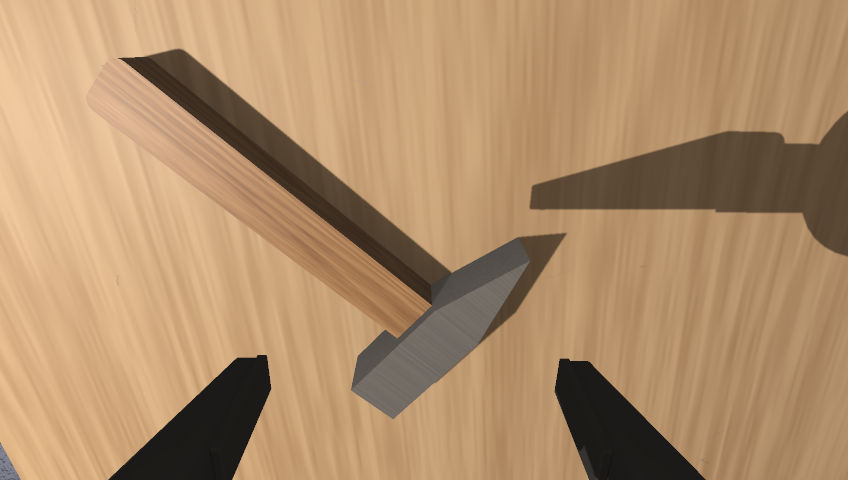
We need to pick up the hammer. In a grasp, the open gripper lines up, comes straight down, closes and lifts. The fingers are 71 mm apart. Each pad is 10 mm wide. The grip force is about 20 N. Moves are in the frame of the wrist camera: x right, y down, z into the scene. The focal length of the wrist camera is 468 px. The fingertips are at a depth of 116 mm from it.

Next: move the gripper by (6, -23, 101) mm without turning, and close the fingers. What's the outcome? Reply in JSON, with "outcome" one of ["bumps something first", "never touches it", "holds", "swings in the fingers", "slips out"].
{"outcome": "bumps something first"}
